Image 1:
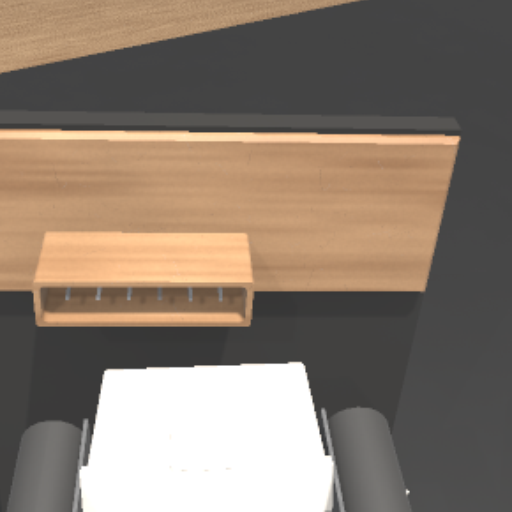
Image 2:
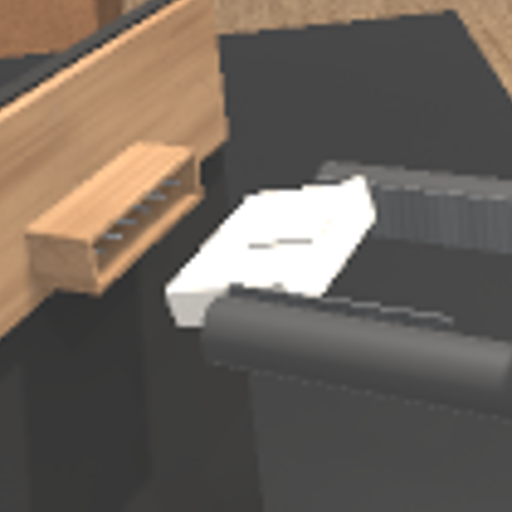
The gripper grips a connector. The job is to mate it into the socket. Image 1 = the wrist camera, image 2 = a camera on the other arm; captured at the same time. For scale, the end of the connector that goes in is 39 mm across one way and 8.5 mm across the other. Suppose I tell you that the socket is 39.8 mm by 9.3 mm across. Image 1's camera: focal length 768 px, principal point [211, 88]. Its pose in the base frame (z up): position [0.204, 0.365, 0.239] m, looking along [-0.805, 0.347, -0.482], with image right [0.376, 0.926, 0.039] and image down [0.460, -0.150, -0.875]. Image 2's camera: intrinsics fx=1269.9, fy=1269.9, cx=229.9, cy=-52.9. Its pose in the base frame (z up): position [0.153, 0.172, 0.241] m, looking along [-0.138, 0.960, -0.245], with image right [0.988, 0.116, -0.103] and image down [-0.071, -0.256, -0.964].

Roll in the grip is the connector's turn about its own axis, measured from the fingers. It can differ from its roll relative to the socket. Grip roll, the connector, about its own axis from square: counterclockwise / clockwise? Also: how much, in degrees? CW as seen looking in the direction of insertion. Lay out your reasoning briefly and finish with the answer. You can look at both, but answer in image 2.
Across its leading end, its midline runs from [209, 239] to [223, 275]
Square in the fingers, that would run from [209, 239] to [223, 275]
So it's rolled about 0°
So: 0°

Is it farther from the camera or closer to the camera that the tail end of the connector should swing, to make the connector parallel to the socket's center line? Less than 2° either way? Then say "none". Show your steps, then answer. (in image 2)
If it were straight, the connector would be seen about 63° from end-on
It's seen about 56° from end-on
Its tail end leans 63 - 56 = 7° closer to the camera, so its leading end points farther from the camera
So: farther

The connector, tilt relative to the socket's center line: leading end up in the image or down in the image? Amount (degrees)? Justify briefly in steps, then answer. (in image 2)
Leading end at [216, 257]
20 mm back along its center line: [299, 250]
If it were straight, that would be at [305, 270]
The difference has a component of 19.6 px up in the image
At about 5.17 px/mm, that's 19.6 / 5.17 = 3.8 mm
Its tail end leans asin(3.8 / 20) = 11° that way, so its leading end points down in the image
So: 11° down

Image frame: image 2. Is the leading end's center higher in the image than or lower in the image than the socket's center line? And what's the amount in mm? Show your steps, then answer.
Leading end at [216, 257], socket at [149, 217]
Gap along the axis ≈ 7.0 mm
Pushed straight in, it lands at [187, 253]
Its miss has a component of 30.3 px down in the image
Scale that way ≈ 5.04 px/mm
Offset = 30.3 / 5.04 = 6.0 mm
So: 6.0 mm lower

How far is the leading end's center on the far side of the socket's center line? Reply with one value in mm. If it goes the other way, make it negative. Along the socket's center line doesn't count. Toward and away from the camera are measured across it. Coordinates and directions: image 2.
17.6

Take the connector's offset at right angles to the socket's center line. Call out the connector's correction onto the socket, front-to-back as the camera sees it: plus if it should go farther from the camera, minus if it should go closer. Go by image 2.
-17.6 mm

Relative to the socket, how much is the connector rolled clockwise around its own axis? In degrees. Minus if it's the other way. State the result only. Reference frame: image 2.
-3

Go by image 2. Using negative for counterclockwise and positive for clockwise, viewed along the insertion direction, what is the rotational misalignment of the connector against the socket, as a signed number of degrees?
-3°
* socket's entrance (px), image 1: [144, 304]
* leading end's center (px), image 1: [204, 384]
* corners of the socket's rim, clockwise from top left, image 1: [39, 286], [247, 287], [244, 322], [42, 322]
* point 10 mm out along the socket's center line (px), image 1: [141, 344]
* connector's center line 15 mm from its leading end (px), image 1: [206, 438]
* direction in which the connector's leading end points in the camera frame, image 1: [-0.02, -0.27, 0.96]
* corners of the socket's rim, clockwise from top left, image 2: [92, 242], [194, 155], [199, 195], [99, 287]
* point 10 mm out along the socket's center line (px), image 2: [194, 223]
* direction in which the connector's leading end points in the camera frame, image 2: [-0.83, 0.20, 0.52]
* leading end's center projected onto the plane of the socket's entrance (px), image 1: [203, 356]

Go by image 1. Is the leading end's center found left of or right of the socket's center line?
right

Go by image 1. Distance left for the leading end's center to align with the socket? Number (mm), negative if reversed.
11.9
